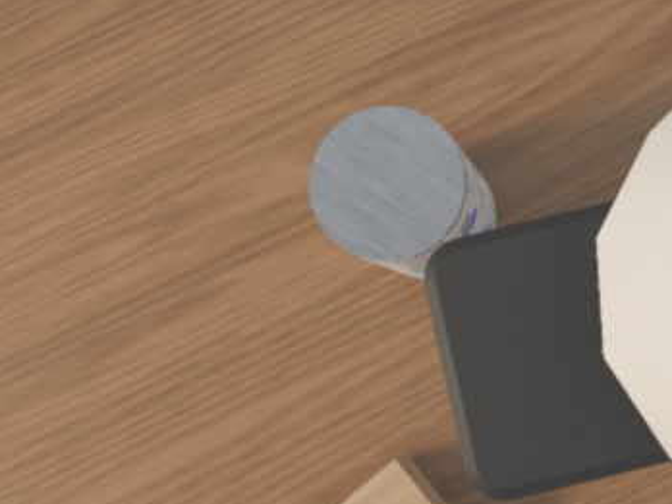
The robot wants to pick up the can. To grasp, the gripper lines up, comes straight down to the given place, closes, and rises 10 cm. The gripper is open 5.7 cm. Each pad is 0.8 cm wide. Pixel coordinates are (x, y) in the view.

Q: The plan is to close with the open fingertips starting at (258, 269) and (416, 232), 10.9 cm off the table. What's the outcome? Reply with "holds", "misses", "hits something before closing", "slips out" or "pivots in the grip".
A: hits something before closing
